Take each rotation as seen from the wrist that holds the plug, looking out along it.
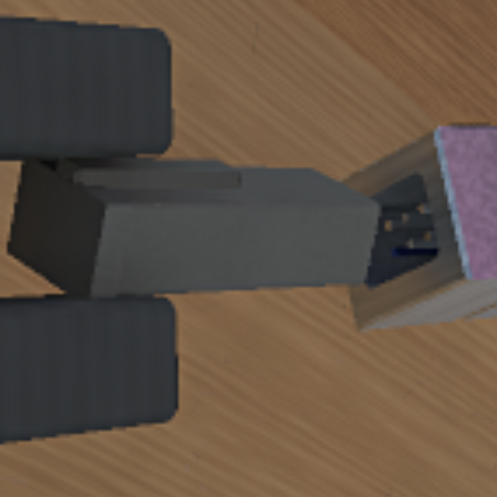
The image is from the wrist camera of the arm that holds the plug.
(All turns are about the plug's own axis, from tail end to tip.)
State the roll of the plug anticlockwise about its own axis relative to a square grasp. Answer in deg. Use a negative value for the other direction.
-20
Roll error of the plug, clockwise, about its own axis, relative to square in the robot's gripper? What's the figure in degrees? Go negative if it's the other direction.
20
